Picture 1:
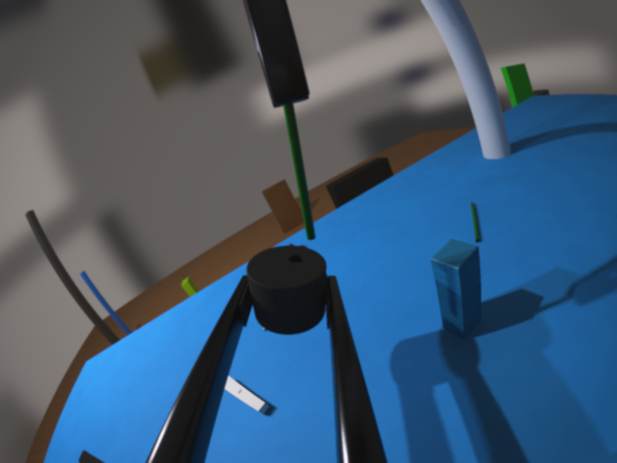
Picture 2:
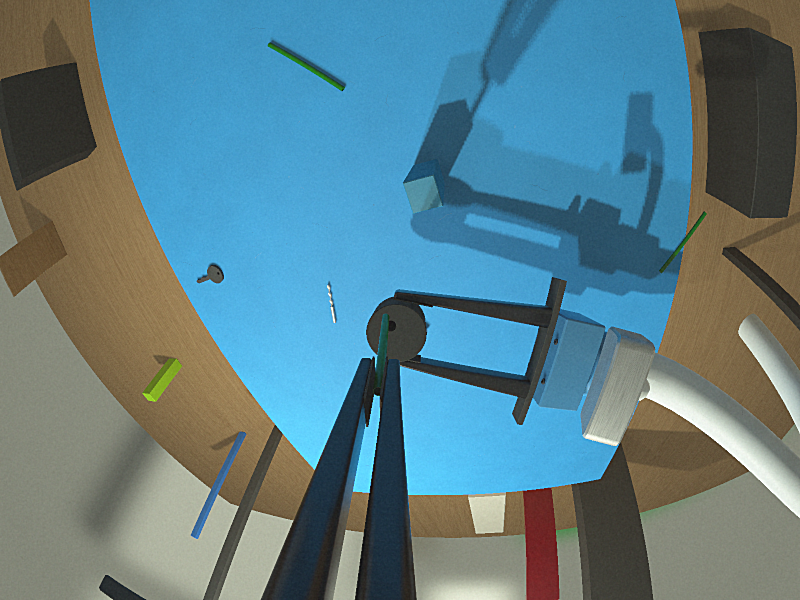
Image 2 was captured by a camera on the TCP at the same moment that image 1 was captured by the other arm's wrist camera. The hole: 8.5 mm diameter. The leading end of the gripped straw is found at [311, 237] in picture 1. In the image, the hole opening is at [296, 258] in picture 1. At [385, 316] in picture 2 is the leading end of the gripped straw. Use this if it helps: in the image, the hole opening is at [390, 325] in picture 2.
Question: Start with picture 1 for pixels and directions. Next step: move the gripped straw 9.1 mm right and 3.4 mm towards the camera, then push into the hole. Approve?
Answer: Not yet. That move goes the wrong way. Tilt the gripped straw's rear end 7.8° right and 4.1° away from the camera, pivoting on its tip. Move the gripped straw 9.1 mm left and 3.4 mm towards the camera. Then slide it straight in.
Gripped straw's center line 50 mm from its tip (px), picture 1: [296, 149]
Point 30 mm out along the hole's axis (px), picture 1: [293, 209]
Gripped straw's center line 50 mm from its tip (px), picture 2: [382, 350]
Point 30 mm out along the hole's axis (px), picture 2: [386, 338]
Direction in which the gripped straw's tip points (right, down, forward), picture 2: [-0.01, -0.33, 0.94]
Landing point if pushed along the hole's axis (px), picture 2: [387, 313]
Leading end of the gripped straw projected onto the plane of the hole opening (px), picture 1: [311, 255]
